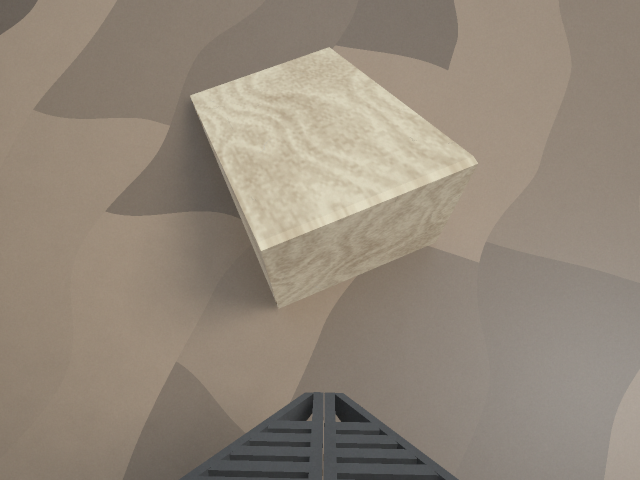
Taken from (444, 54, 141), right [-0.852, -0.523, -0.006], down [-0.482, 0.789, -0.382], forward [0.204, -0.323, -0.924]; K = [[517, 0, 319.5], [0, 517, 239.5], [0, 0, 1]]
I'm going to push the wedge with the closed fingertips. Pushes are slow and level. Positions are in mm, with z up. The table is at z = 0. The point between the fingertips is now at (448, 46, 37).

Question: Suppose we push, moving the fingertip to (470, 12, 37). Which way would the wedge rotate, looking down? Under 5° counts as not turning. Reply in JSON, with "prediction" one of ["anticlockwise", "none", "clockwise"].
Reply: {"prediction": "none"}

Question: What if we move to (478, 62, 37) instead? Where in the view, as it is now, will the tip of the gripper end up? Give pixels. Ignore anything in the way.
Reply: (151, 396)
